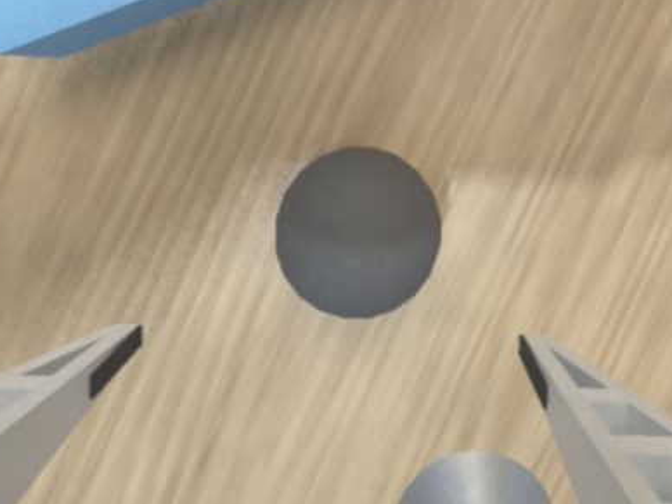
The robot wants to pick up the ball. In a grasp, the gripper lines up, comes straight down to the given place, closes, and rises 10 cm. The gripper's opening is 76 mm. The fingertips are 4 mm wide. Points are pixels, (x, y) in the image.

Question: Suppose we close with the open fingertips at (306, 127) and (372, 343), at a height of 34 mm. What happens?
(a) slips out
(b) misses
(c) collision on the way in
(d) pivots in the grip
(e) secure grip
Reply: e
